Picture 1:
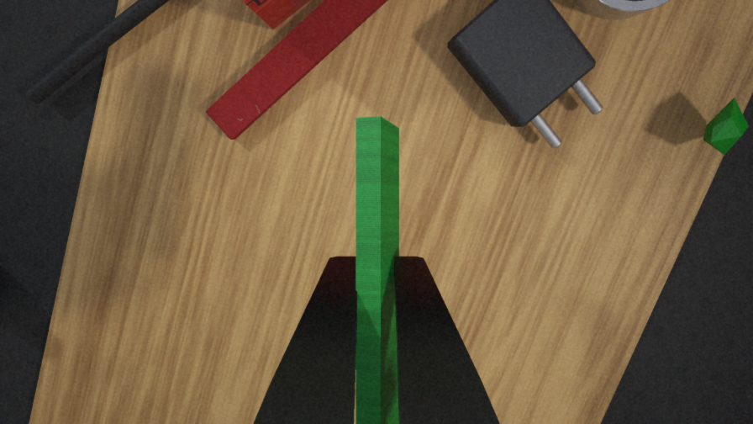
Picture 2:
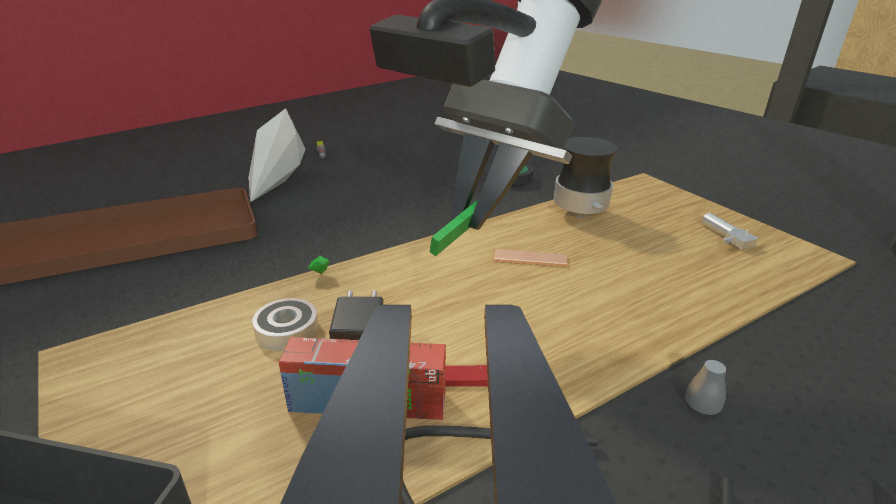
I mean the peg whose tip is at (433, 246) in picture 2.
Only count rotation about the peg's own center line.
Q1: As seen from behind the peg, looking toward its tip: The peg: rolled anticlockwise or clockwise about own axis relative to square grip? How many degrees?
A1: 17.6° anticlockwise

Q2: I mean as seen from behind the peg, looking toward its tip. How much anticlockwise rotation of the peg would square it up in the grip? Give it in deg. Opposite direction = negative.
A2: -17.6

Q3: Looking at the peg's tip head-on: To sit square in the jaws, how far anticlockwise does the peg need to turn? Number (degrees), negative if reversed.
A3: 17.6

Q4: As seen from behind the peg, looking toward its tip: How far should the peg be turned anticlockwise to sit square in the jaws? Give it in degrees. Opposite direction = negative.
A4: -17.6
